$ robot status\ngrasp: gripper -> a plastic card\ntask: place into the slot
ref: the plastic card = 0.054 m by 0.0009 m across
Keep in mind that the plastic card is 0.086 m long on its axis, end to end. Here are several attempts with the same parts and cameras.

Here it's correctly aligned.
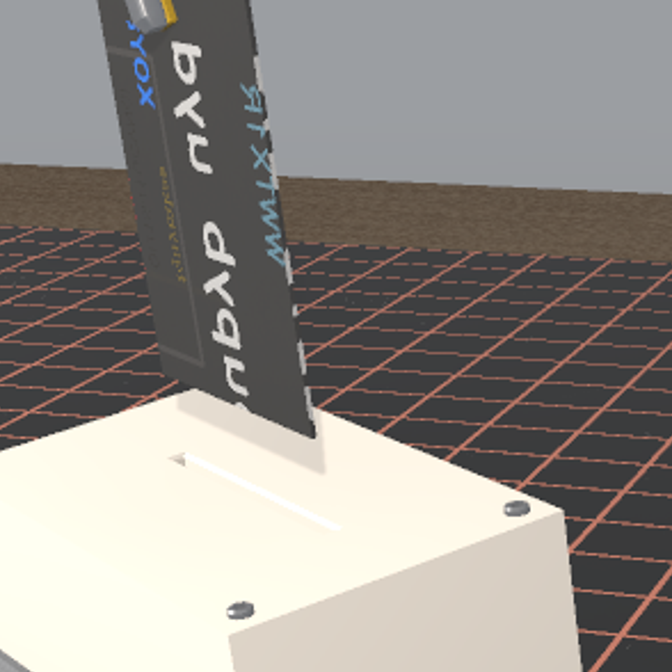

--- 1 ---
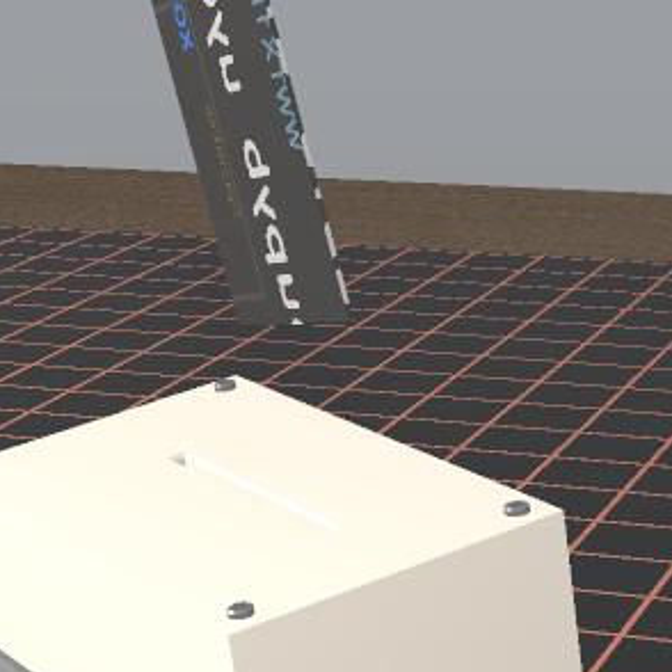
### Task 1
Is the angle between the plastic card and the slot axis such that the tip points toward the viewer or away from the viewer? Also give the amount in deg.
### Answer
Toward, 12°

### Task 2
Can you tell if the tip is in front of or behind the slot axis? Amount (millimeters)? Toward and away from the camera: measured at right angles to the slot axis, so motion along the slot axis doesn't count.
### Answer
Behind, 15.3 mm
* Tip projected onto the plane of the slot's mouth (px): (313, 451)

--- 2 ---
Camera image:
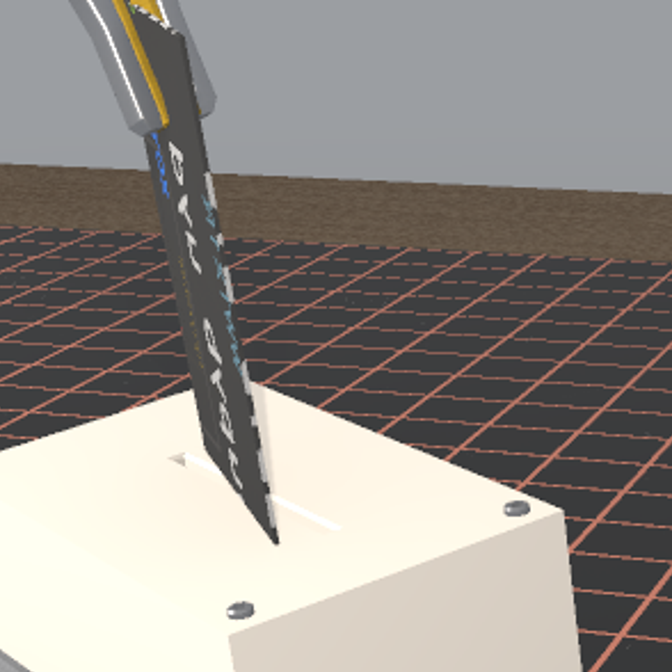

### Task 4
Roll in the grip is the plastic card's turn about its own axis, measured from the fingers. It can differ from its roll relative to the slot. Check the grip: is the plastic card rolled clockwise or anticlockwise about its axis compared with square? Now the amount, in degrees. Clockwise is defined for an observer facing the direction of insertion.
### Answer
Clockwise, 23°

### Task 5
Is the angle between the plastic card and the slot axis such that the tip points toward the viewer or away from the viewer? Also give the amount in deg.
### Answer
0°

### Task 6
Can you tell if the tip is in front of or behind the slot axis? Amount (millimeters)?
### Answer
In front, 1.9 mm
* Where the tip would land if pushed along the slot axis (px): (240, 496)

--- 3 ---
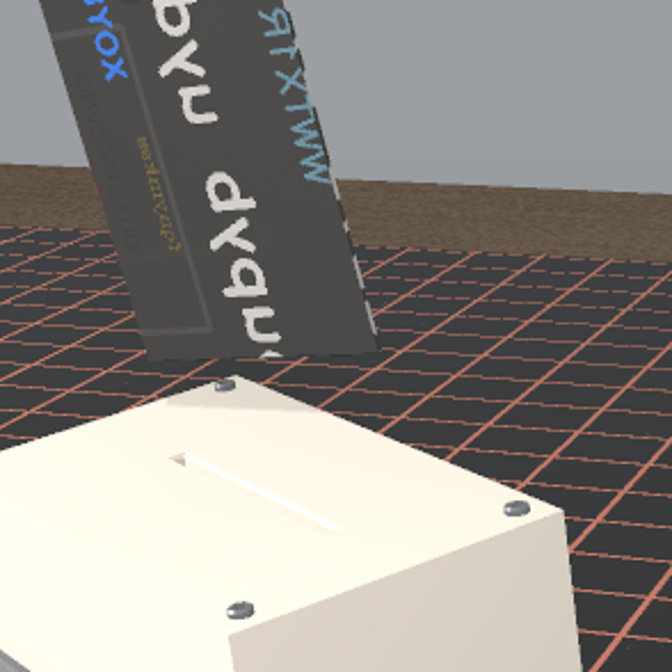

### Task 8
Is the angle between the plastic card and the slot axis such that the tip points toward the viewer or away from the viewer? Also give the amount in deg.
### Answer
Toward, 2°

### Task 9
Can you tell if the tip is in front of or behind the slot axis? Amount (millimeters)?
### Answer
Behind, 2.0 mm
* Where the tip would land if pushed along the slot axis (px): (280, 482)

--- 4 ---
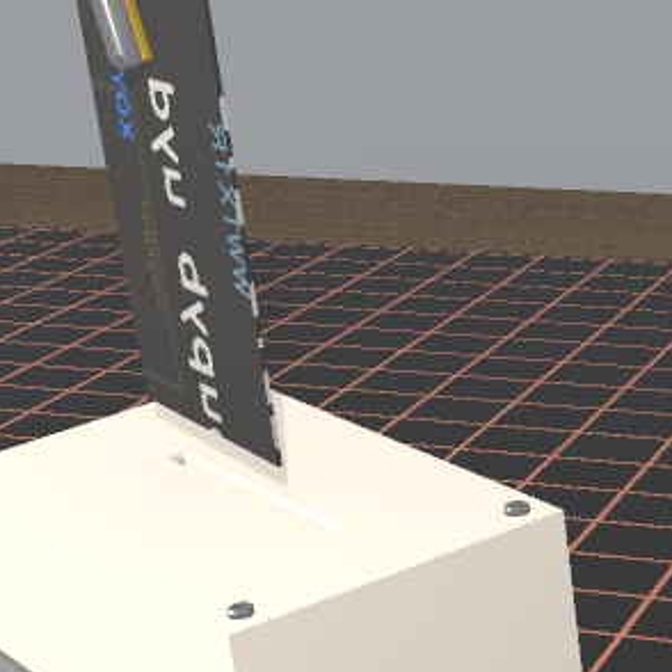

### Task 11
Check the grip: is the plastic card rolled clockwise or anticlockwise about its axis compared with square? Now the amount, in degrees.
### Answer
0°

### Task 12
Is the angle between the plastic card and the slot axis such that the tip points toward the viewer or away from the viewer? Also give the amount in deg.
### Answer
0°

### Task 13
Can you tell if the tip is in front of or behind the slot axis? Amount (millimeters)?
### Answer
Behind, 9.8 mm
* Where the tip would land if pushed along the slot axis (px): (219, 477)

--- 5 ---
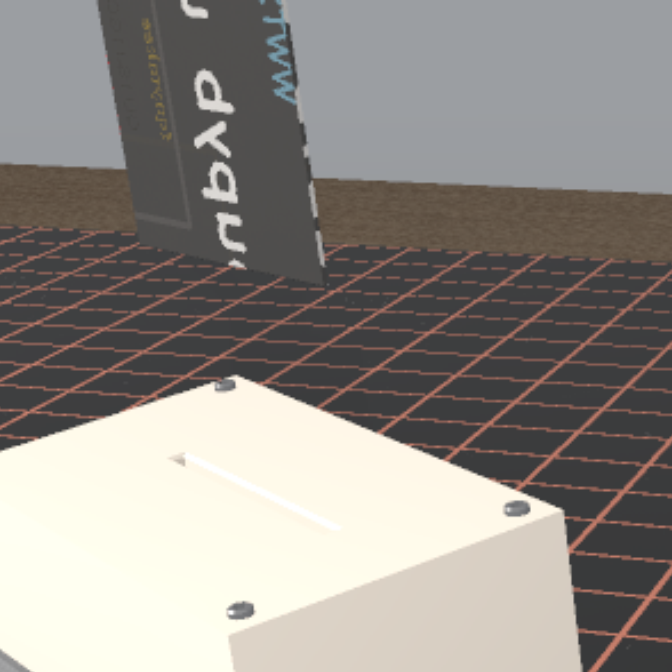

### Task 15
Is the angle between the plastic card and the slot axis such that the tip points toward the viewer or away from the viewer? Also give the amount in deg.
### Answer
0°

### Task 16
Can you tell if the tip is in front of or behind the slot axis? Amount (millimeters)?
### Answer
In front, 2.7 mm
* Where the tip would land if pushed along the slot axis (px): (266, 493)

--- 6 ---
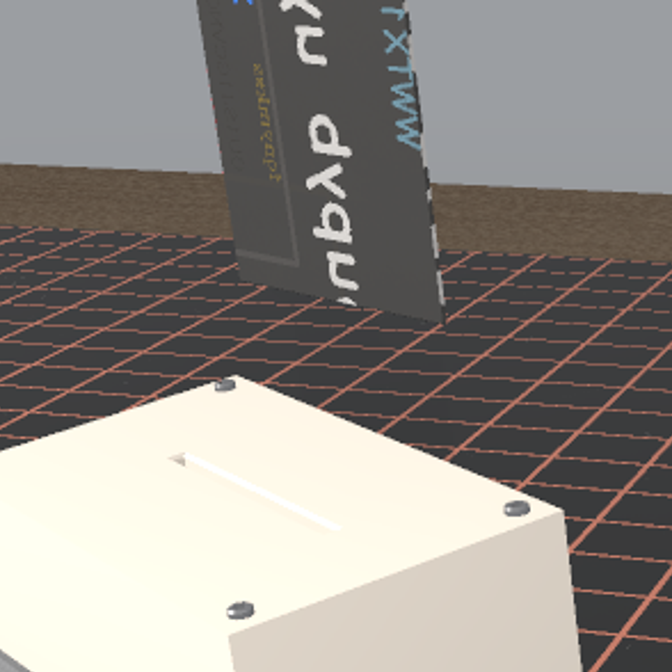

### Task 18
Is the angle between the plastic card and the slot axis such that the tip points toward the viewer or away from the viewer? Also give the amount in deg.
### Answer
Away, 1°

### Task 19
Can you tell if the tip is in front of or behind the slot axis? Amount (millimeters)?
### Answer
Behind, 6.3 mm
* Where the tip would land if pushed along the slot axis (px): (362, 461)

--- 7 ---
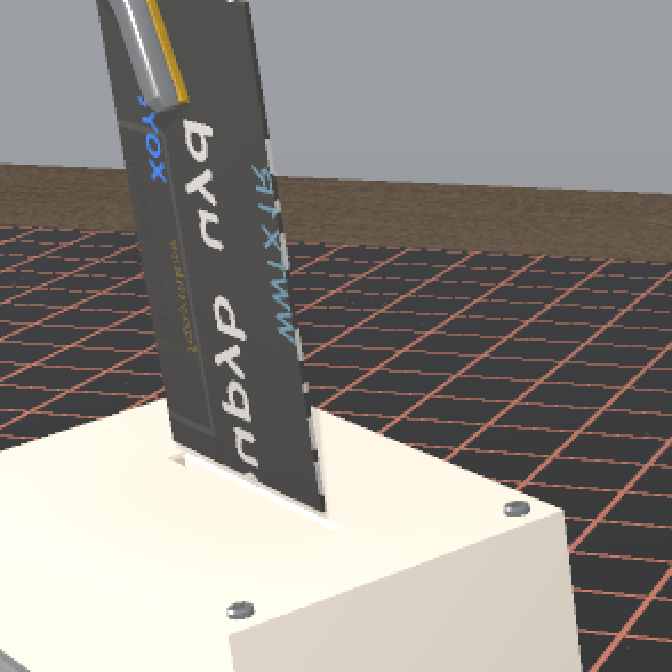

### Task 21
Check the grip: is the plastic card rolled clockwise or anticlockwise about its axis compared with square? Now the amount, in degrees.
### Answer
0°

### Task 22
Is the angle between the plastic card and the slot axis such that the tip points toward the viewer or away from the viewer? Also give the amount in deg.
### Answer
0°

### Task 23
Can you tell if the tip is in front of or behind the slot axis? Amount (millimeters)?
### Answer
Behind, 0.1 mm
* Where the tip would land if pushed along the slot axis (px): (248, 491)
